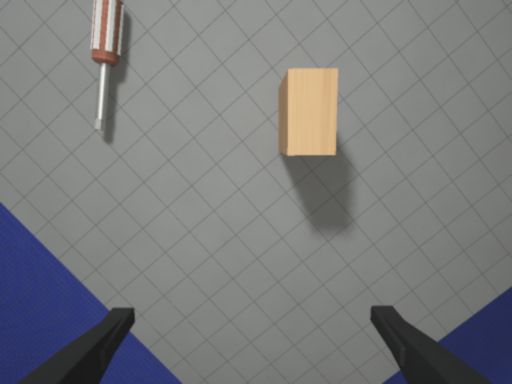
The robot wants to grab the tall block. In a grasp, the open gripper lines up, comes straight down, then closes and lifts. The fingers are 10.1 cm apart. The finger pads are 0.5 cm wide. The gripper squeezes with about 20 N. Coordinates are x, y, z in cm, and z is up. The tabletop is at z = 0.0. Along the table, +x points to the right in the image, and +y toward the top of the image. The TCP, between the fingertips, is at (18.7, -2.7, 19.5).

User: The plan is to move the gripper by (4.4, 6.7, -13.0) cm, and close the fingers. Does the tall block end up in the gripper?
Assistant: Yes
